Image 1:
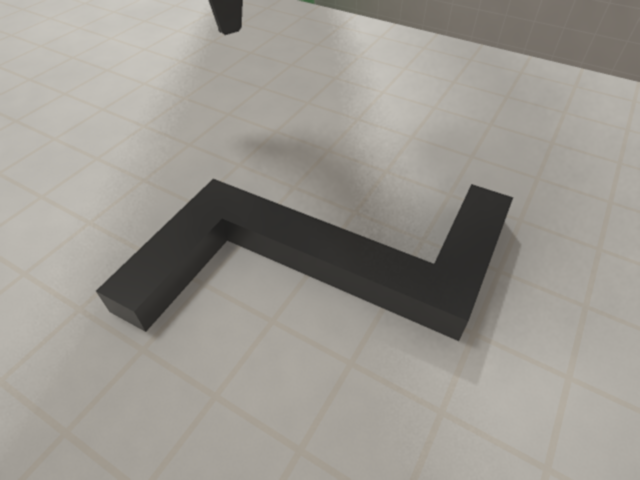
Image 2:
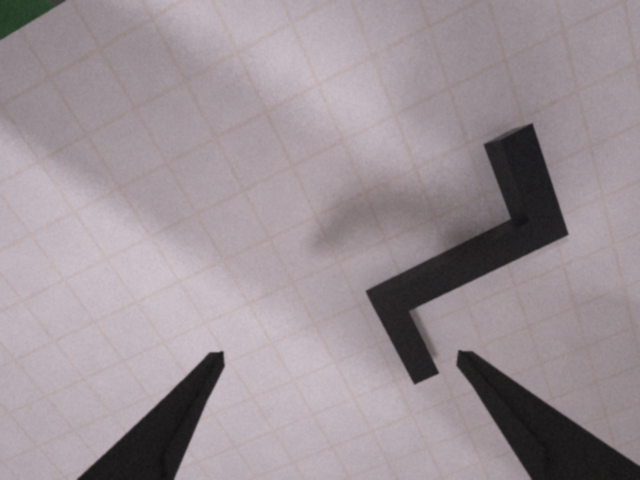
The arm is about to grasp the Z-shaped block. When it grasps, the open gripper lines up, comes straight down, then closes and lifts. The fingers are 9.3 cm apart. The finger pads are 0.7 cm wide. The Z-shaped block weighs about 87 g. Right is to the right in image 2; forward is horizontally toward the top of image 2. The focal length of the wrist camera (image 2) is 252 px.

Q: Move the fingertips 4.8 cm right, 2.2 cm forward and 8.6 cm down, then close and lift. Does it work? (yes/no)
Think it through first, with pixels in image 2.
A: Open fingertips: (332, 250) and (460, 250)
Their height above the table: 1.1 cm
Way in: a finger hits the Z-shaped block at (464, 253).
Answer: no

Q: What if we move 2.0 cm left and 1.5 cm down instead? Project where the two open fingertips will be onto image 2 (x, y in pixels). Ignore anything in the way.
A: (191, 337) and (395, 336)

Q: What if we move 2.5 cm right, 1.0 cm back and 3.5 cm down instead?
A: (295, 331) and (464, 331)

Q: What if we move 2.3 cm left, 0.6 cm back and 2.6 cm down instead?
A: (199, 334) and (383, 333)

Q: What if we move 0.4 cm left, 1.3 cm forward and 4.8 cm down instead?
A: (245, 282) and (406, 282)

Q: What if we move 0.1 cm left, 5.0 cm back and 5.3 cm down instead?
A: (258, 372) and (402, 371)

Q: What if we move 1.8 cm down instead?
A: (238, 332) and (436, 332)
